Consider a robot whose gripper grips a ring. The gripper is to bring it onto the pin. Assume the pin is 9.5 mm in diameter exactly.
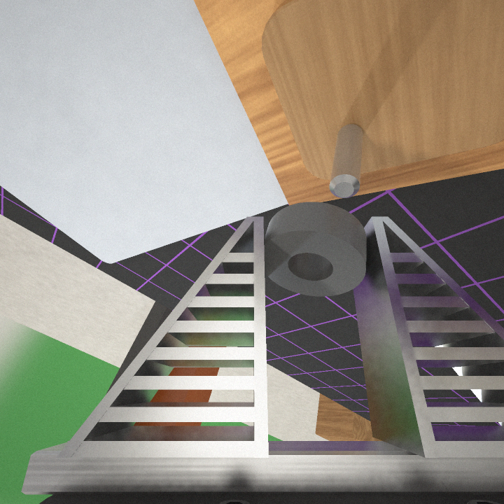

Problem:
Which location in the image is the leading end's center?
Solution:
(314, 238)
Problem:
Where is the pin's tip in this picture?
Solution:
(343, 189)
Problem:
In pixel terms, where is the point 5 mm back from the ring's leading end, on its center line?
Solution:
(312, 253)
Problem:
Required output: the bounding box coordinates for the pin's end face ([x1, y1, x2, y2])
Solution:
[334, 182, 353, 197]
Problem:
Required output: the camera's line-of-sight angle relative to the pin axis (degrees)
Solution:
38°
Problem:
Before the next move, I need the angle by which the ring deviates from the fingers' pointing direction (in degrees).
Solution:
20°
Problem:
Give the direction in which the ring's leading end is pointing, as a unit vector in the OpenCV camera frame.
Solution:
[0.25, -0.75, 0.61]
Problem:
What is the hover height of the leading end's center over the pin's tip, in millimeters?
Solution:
29 mm
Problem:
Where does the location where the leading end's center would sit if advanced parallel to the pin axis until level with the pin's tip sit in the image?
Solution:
(326, 171)
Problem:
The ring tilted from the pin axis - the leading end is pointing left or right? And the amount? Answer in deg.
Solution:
Left, 1°
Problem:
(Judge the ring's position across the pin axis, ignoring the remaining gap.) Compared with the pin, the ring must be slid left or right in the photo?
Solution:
Right
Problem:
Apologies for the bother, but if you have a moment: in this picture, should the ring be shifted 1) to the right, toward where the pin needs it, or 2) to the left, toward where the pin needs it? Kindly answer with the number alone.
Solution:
1
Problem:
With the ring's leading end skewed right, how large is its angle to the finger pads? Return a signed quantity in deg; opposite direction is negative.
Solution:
14
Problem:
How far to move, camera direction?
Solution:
6 mm away from the camera.
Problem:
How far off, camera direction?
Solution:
6 mm too close to the camera.
